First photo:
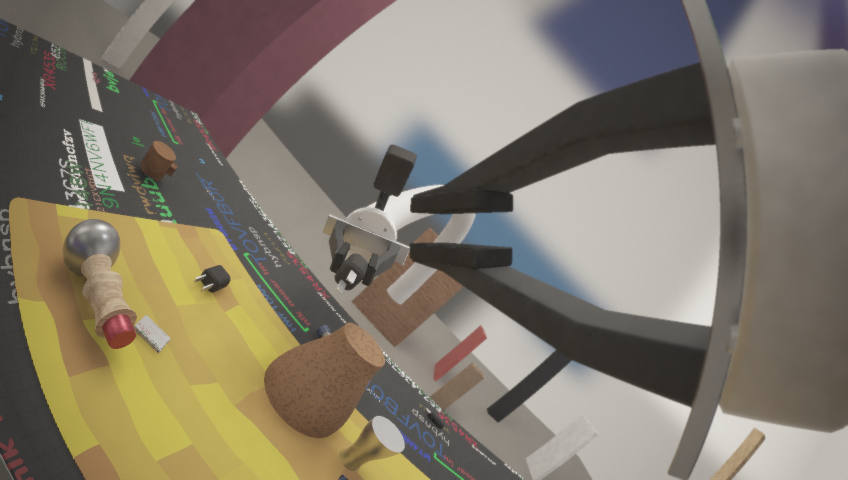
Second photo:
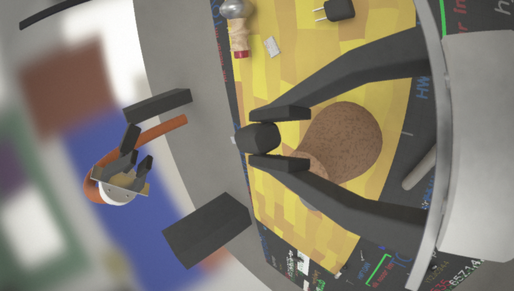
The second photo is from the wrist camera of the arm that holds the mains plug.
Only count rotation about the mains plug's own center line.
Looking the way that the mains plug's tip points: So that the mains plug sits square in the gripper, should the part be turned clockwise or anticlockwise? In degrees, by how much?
24° clockwise

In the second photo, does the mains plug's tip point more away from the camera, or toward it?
away

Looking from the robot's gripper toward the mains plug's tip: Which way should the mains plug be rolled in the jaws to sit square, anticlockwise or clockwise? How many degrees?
24° clockwise

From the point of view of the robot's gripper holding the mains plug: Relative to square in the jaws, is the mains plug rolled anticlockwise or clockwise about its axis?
anticlockwise
